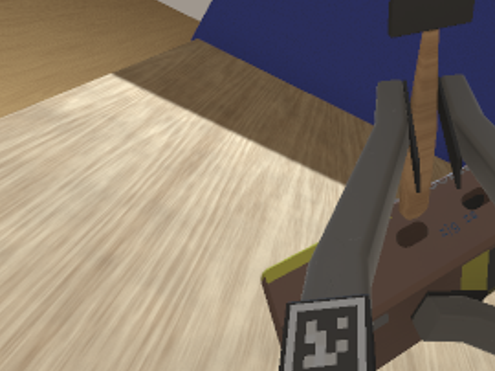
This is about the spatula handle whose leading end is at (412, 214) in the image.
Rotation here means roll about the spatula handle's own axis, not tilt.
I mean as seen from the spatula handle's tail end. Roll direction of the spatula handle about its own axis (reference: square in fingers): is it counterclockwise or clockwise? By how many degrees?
21° counterclockwise
